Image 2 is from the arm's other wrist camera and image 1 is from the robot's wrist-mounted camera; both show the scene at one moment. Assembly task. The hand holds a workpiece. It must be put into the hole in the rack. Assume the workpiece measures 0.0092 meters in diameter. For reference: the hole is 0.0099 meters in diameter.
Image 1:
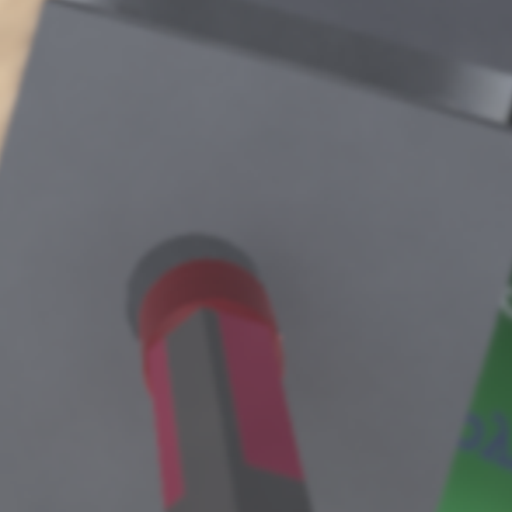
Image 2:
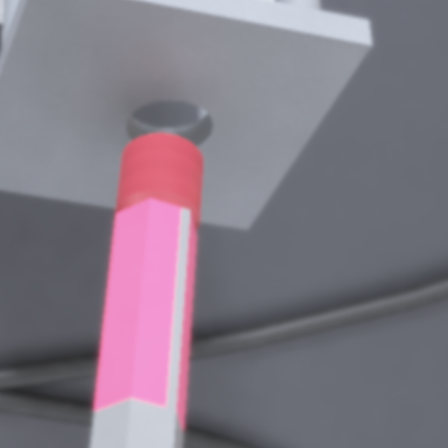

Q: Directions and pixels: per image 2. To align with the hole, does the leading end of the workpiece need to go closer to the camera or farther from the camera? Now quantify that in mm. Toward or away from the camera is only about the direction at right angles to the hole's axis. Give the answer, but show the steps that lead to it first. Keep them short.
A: Image 2: leading end at (163, 154), hole at (169, 127)
Image 1: leading end at (205, 317), hole at (196, 302)
Let g be the gap along the axis, d the offset away from image 2's camera, and s the offset to the right in image 2
s ≈ -0.8 mm
In image 2 it looks 3.0 mm out along the axis: 0.8 g + 0.6 d = 3.0
In image 1 it looks 0.9 mm out along the axis: 0.26 g - 0.95 d + 0.16 s = 0.9
Solving: g = 3.8 mm, d = 0.0 mm
Answer: 0.0 mm
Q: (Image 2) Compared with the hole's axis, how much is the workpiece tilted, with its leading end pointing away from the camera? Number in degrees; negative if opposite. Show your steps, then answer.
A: If it were straight, the workpiece would be seen about 54° from end-on
It's seen about 49° from end-on
Its back end leans 54 - 49 = 5° closer to the camera, so its leading end points farther from the camera
Answer: 5
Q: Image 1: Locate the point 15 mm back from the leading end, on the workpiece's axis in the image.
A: (219, 400)
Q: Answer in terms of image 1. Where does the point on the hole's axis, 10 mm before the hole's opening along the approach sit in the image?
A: (191, 341)
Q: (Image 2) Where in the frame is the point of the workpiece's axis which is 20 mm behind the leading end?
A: (150, 300)
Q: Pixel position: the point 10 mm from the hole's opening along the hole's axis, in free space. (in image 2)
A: (171, 200)
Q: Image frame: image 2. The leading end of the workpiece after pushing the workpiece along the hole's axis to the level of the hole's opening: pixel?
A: (162, 126)
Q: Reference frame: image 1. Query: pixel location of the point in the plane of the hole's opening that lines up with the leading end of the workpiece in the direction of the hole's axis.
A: (207, 302)
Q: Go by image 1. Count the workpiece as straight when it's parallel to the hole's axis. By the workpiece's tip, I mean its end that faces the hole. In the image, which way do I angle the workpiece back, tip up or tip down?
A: Tip down
